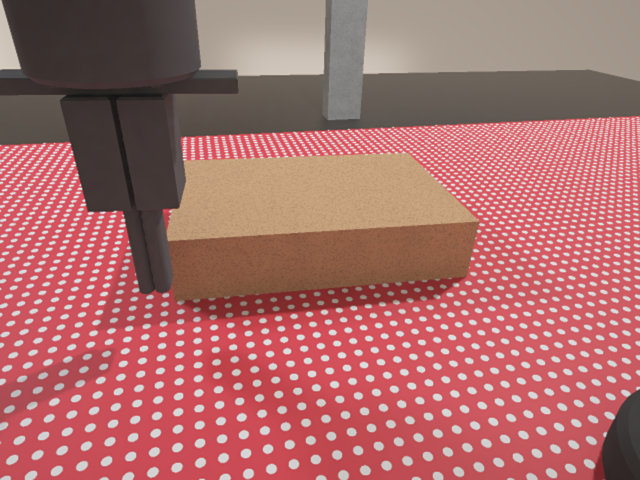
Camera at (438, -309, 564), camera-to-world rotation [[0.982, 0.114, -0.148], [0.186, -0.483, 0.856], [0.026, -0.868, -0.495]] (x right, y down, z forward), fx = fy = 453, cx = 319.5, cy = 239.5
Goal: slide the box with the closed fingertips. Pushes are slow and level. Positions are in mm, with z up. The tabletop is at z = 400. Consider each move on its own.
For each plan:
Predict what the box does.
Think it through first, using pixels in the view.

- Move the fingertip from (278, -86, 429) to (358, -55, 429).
Center of mass: (312, 213)
Path: (128, 226) to (266, 218)
Looking along the push, its line passes 21 mm right of the center of mass.
Pushing on the right turns it counterclockwise.
Answer: It slides, and turns counterclockwise by about 5° (seen from above).

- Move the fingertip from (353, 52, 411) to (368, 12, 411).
Center of mass: (312, 213)
Path: (296, 182) to (303, 202)
Looking along the push, its line passes 1 mm right of the center of mass.
That leaves almost no lever to turn it.
Answer: It slides along with almost no turn.

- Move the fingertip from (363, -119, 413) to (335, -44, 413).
Center of mass: (312, 213)
Path: (244, 296) to (240, 228)
Looking along the push, its line passes 52 mm left of the center of mass.
Pushing on the left turns it clockwise.
Answer: It slides, and turns clockwise by about 30° (seen from above).

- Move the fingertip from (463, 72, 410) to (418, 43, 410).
Center of mass: (312, 213)
Path: (423, 185) to (369, 194)
Looking along the push, its line passes 36 mm right of the center of mass.
Pushing on the right turns it counterclockwise.
Answer: It slides, and turns counterclockwise by about 5° (seen from above).

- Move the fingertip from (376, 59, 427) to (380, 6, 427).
Center of mass: (312, 213)
Path: (324, 163) to (317, 187)
The line of the push goes through the center of mass.
That leaves almost no lever to turn it.
Answer: It slides along with almost no turn.
